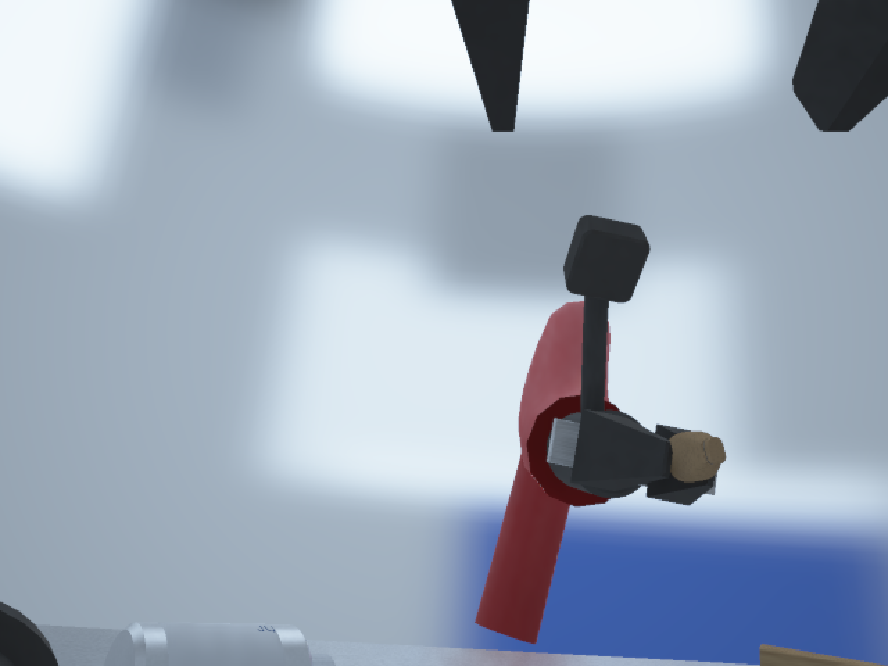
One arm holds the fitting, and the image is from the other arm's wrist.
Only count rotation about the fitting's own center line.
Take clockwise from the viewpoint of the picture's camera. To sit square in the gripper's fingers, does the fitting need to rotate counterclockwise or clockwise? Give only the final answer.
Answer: Clockwise
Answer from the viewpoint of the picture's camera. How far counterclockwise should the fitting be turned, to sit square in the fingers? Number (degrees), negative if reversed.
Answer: -19
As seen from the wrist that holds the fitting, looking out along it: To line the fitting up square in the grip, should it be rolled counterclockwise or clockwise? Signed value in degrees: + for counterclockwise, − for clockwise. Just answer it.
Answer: 19
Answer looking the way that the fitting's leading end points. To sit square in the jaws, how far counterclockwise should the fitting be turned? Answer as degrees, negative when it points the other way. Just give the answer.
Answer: 19
